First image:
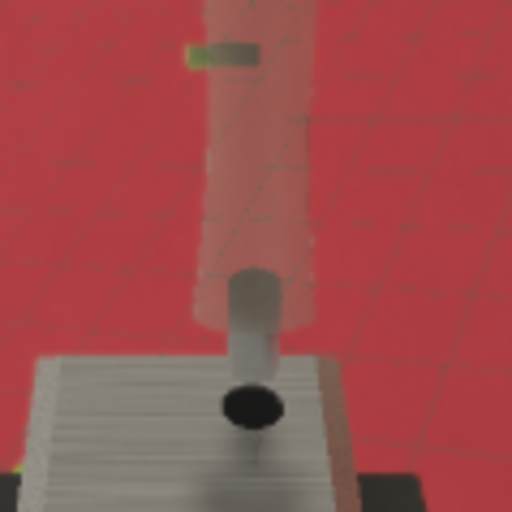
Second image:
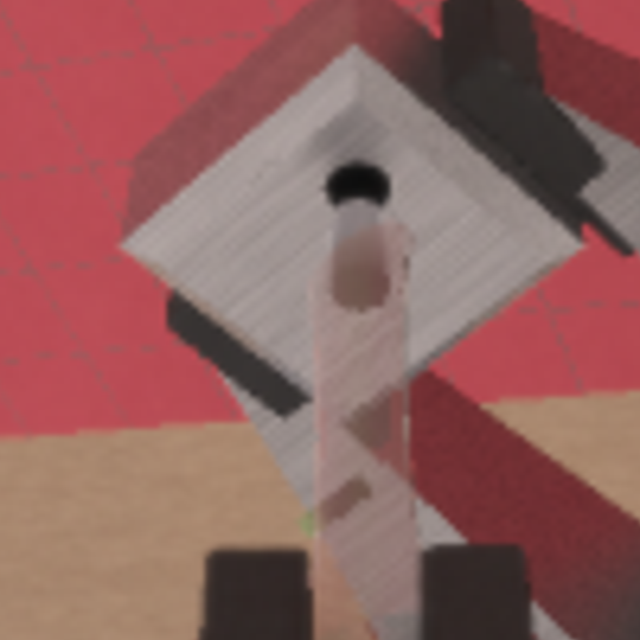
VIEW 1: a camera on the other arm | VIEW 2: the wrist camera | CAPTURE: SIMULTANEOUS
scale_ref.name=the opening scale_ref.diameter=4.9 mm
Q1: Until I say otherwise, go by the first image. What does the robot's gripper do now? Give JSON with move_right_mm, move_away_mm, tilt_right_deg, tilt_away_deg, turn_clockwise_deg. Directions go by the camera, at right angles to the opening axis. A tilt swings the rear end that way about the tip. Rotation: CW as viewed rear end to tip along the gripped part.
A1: {"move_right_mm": 0.0, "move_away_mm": 0.0, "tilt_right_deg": 0, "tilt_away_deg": 0, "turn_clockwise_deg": 0}
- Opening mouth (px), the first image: (252, 406)
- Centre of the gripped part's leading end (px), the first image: (253, 367)
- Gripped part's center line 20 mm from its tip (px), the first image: (257, 162)
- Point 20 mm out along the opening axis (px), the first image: (256, 209)
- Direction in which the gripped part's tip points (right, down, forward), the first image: [0.02, 0.88, 0.48]
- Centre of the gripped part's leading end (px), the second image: (358, 221)
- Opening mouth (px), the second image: (358, 189)
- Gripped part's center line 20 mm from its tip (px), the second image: (361, 392)
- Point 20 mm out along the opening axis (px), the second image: (361, 351)
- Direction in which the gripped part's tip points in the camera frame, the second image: [0.01, -0.46, 0.89]
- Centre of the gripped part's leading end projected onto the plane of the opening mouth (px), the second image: (358, 189)
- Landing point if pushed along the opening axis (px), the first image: (252, 406)

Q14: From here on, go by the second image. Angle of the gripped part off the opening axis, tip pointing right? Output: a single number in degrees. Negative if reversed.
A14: 0

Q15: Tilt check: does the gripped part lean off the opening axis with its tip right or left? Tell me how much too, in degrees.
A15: 0°
